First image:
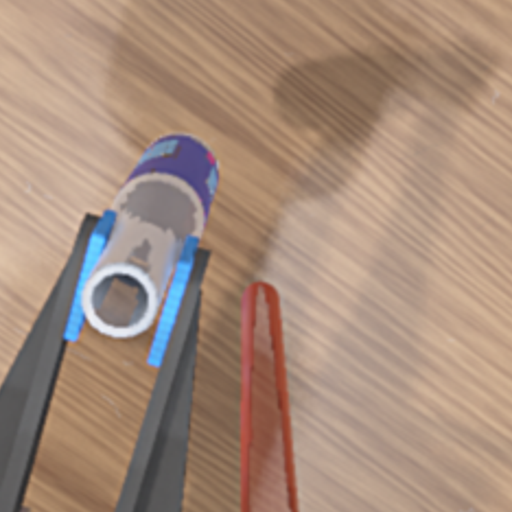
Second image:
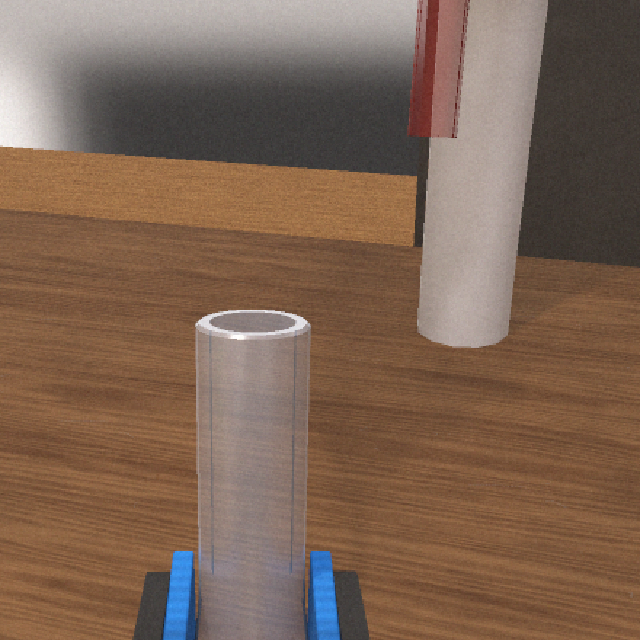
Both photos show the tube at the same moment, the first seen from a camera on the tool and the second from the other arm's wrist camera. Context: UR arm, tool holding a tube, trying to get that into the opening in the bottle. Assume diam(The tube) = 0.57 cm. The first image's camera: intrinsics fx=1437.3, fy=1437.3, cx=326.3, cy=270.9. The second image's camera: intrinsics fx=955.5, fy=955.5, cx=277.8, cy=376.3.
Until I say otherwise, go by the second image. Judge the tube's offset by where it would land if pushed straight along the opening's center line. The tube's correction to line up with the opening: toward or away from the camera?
Toward
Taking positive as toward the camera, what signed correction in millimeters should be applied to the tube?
+14 mm
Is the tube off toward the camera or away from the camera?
away from the camera
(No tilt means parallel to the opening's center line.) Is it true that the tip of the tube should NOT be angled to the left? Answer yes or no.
yes
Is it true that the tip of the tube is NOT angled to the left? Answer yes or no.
no
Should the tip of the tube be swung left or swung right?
It should be swung right.
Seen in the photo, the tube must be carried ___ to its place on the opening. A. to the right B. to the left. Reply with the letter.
B
